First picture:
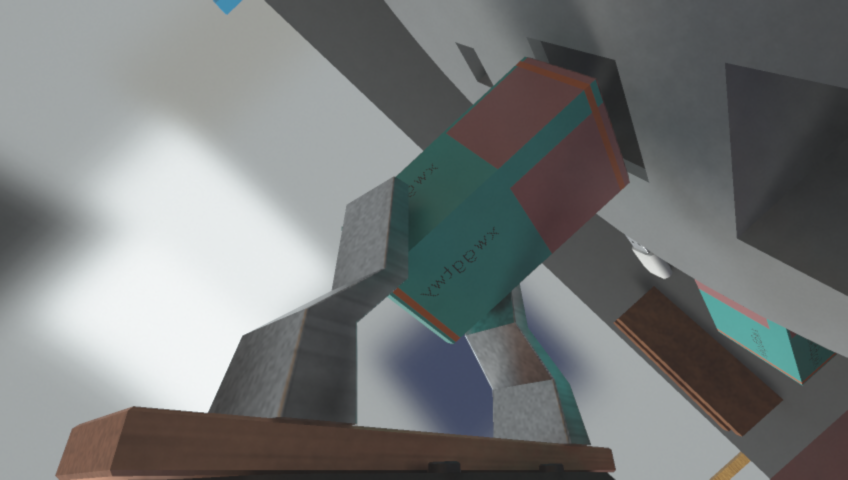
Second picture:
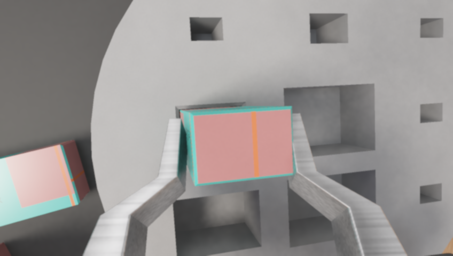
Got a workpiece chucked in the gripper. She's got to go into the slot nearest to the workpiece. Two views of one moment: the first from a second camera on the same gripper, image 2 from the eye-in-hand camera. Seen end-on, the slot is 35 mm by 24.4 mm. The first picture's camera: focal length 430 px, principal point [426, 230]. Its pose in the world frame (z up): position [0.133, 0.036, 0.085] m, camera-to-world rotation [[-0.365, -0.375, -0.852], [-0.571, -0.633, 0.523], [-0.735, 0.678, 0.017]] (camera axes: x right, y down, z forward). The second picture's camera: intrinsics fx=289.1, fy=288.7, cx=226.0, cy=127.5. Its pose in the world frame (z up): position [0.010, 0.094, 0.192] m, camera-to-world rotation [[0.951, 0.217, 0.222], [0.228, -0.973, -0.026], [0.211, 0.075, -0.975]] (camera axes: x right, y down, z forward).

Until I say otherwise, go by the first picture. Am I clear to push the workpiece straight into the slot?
Yes. It's lined up and straight, so push it straight in.
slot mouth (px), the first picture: [589, 111]
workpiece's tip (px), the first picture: [581, 118]
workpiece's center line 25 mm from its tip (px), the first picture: [507, 186]
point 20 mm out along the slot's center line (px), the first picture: [529, 166]
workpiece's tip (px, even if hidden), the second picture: [213, 129]
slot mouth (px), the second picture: [212, 129]
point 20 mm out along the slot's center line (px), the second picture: [219, 133]
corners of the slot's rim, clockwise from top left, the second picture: [178, 109], [242, 105], [245, 148], [182, 154]
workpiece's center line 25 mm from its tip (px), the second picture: [222, 134]
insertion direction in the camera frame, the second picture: [-0.21, -0.08, 0.97]
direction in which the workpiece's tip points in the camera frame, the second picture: [-0.21, -0.07, 0.98]
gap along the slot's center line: 2.5 mm
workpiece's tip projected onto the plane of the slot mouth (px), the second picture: [212, 129]
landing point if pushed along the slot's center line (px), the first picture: [588, 111]
